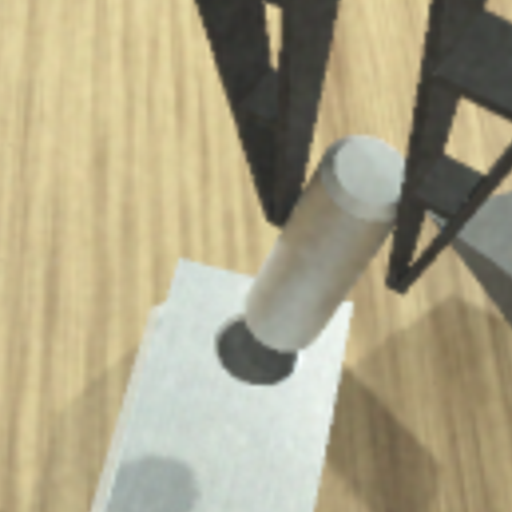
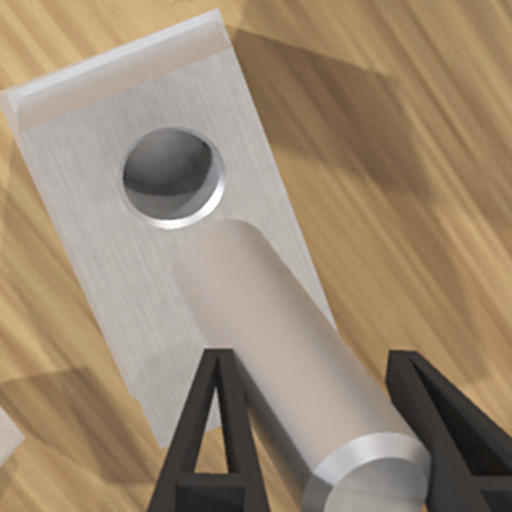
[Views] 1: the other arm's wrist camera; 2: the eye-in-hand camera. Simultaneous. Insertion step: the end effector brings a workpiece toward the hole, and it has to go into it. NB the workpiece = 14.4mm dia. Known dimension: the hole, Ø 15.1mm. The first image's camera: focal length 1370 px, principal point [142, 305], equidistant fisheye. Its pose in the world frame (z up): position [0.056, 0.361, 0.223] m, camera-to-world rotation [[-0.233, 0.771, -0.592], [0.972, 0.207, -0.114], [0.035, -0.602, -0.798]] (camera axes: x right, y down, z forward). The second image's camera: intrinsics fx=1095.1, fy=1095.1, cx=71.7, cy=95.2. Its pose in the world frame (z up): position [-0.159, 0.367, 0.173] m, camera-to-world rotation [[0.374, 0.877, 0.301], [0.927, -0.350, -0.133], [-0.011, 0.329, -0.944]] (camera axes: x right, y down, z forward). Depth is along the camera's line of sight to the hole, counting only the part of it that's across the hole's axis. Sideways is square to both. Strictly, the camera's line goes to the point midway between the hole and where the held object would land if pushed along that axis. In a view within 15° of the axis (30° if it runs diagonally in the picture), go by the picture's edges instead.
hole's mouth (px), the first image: [258, 348]
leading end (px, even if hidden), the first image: [281, 317]
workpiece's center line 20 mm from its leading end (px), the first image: [315, 262]
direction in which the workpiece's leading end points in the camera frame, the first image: [-0.18, 0.44, 0.88]
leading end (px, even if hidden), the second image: [217, 259]
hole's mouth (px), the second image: [171, 178]
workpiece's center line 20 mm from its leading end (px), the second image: [271, 342]
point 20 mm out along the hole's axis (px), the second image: [192, 233]
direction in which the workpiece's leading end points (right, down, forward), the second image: [-0.21, -0.38, 0.90]
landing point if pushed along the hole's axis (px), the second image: [195, 205]
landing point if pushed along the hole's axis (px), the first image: [262, 376]
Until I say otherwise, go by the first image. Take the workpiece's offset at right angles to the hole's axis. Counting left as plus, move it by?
2.2 mm
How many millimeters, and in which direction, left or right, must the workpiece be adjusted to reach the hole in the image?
2.2 mm, left
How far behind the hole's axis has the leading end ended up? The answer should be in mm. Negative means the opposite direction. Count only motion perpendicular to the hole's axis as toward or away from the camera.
-5.7
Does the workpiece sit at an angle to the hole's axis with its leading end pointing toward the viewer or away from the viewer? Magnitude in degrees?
8° away
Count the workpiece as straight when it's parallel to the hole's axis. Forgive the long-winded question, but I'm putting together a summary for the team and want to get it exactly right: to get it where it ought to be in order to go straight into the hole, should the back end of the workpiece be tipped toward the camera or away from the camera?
Away
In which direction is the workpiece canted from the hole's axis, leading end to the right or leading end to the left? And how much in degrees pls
7° left
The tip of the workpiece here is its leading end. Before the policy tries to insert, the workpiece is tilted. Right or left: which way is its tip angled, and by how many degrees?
Left, 7 degrees
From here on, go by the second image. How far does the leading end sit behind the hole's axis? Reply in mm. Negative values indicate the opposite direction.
5.8
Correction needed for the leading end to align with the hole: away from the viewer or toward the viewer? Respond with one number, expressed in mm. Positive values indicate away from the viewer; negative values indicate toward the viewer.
-5.8
